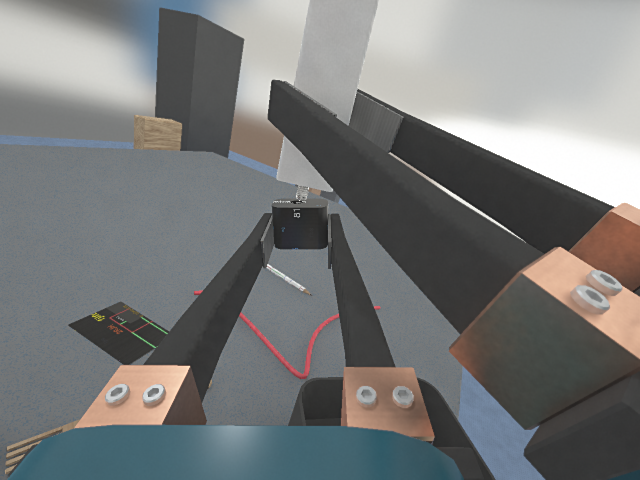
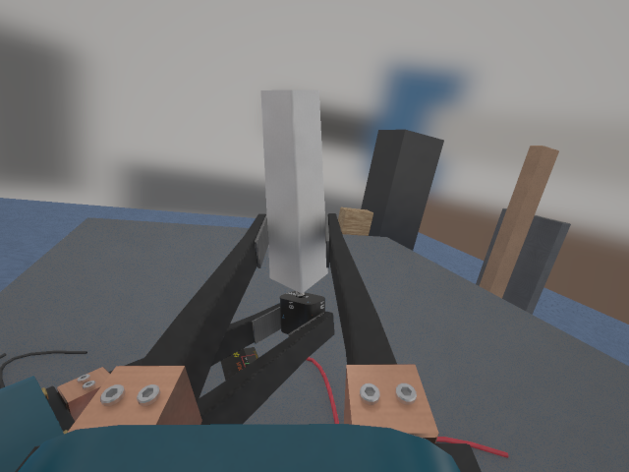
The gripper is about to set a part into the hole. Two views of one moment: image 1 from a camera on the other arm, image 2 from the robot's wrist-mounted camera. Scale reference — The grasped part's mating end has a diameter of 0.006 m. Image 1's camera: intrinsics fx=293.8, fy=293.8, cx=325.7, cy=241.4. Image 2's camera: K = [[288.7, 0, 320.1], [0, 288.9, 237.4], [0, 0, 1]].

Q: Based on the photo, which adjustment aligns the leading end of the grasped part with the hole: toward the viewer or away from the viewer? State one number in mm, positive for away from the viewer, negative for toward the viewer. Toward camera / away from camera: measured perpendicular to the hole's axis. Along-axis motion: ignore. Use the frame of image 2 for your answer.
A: 5
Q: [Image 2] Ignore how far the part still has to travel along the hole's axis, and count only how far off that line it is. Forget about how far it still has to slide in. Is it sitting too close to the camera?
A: Yes
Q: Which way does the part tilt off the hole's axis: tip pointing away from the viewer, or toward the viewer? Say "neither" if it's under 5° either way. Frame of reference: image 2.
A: Away
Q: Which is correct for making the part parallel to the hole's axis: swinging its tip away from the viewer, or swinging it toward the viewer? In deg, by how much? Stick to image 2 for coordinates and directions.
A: Toward, 21°
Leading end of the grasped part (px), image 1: (301, 198)
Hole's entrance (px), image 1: (296, 202)
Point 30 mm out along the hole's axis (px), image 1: (294, 144)
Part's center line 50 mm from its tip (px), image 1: (322, 99)
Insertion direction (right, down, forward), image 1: [-0.01, 0.92, 0.39]
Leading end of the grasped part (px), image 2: (300, 293)
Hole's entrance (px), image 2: (300, 296)
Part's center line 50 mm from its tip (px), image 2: (296, 224)
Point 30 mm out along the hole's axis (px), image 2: (299, 252)
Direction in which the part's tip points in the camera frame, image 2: [0.01, 0.89, 0.46]
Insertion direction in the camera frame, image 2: [0.02, 0.99, 0.11]
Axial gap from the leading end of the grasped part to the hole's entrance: 3 mm
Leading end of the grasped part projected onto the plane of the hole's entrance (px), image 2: (300, 298)
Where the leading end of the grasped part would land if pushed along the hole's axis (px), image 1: (301, 204)
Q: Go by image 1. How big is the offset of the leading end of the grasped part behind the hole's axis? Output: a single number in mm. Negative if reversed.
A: -4
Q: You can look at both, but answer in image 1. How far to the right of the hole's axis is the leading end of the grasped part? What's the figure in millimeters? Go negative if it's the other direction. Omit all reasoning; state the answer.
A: 3
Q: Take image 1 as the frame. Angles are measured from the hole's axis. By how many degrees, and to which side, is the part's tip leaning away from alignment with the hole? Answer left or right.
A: 12 degrees, left
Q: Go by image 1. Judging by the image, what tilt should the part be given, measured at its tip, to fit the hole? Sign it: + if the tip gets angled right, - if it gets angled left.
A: 12°
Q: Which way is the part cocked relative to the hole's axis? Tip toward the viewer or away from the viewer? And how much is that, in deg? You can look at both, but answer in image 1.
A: Away, 17°
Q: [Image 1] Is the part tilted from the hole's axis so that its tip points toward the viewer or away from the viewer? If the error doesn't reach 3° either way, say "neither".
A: Away
